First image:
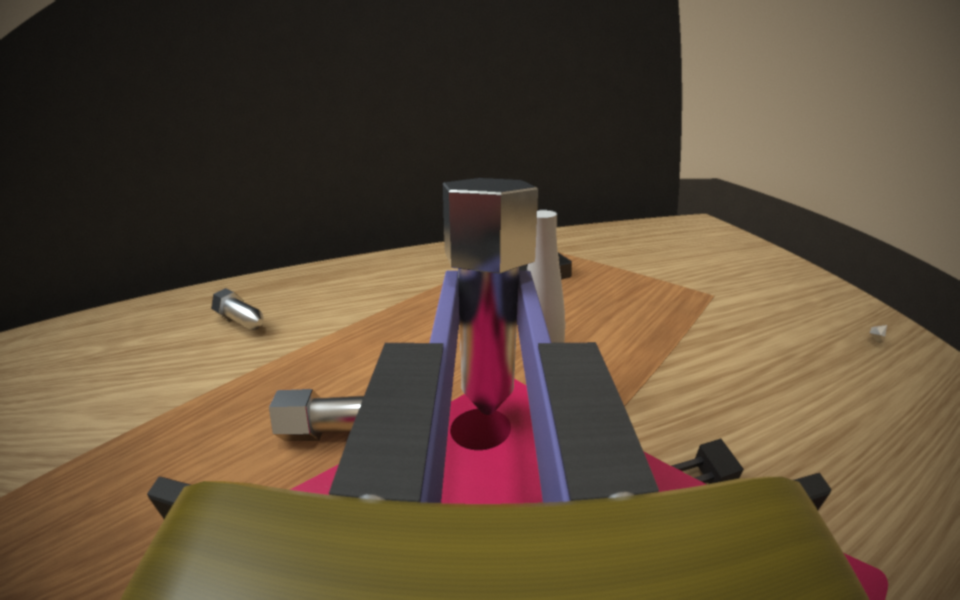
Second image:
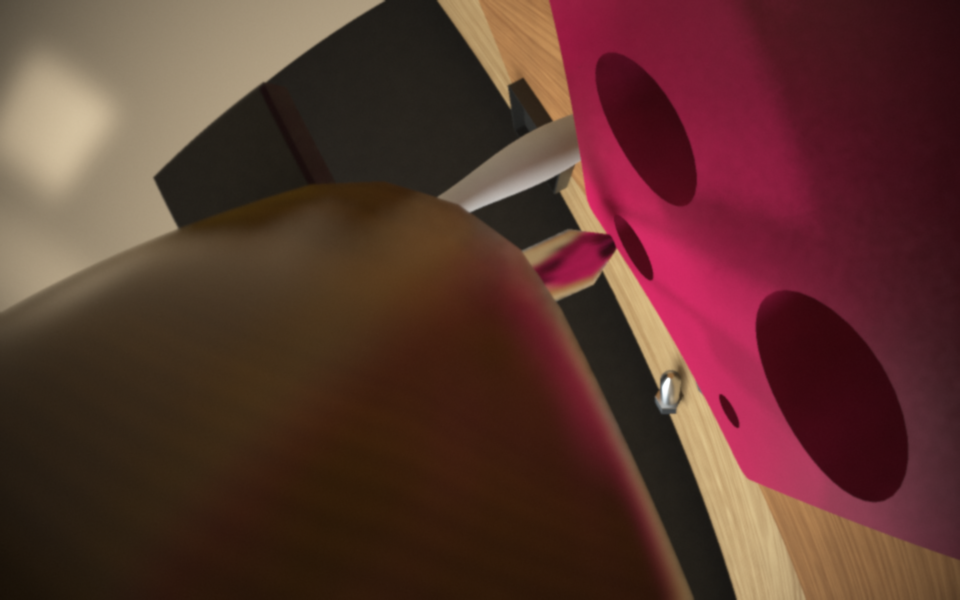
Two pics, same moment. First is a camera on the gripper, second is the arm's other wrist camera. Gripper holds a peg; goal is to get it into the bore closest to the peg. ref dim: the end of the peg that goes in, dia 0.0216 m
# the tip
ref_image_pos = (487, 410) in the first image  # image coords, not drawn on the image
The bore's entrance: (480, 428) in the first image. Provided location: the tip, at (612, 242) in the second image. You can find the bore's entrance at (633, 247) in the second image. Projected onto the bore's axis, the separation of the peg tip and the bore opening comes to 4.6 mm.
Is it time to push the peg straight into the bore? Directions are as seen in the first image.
Not yet. Swing the peg's rear end 3.8° left, pivoting on its tip. Move the peg 3.7 mm left and 6.1 mm toward the camera. Then push it straight in.
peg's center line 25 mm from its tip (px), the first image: (487, 361)
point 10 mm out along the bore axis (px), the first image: (478, 411)
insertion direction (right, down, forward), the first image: [0.07, 0.89, 0.45]
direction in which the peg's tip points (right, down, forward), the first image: [0.00, 0.91, 0.42]
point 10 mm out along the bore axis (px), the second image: (609, 261)
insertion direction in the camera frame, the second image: [0.87, -0.48, -0.13]
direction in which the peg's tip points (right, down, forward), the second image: [0.90, -0.42, -0.14]
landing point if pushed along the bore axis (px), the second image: (623, 235)
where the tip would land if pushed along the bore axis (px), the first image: (488, 417)
